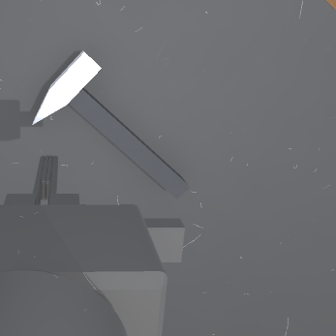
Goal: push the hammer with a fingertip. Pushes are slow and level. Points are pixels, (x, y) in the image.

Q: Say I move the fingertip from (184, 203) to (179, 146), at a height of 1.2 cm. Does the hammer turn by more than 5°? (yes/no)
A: yes
